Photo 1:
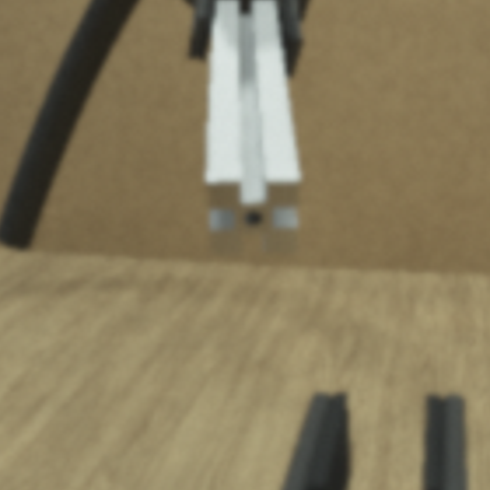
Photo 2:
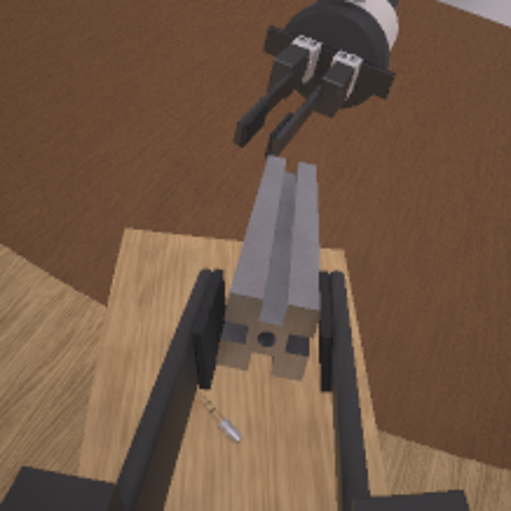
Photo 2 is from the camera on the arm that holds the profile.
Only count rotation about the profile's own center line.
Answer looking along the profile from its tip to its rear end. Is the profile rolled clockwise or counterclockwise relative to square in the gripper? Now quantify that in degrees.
counterclockwise, 13°
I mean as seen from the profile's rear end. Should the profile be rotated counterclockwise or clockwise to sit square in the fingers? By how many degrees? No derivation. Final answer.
counterclockwise, 13°
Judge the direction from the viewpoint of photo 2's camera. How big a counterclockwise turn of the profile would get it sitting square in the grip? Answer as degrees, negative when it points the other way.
+13
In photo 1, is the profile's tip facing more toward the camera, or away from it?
toward
